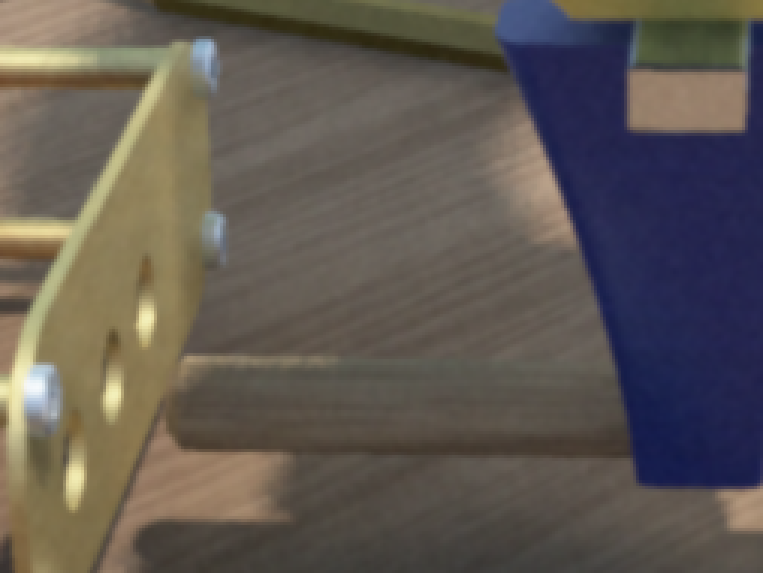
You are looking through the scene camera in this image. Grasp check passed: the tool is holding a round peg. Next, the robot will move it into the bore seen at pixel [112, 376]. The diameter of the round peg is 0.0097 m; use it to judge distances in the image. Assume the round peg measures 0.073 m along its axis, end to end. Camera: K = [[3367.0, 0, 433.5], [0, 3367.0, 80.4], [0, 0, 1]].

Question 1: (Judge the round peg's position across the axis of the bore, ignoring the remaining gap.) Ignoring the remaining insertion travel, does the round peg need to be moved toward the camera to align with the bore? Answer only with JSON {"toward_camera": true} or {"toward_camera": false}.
{"toward_camera": false}
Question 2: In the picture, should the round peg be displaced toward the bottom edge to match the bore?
No
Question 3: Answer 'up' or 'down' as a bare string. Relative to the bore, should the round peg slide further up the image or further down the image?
up
